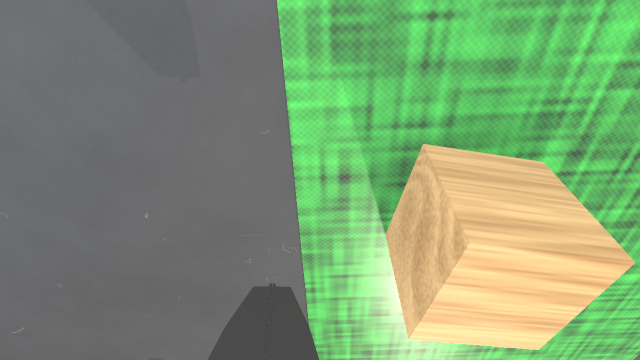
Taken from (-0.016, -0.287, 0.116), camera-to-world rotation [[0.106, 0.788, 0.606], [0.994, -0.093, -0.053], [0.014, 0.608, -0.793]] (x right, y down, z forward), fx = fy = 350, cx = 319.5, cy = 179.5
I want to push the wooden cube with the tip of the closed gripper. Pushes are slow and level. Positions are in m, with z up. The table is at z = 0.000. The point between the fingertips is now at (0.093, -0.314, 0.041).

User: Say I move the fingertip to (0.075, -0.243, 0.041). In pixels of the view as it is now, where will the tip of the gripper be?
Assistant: (482, 247)

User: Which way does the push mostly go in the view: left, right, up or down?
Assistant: right

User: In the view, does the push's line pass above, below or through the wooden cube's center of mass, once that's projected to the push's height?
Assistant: Above it

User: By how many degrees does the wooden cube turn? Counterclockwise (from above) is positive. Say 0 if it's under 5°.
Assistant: -18
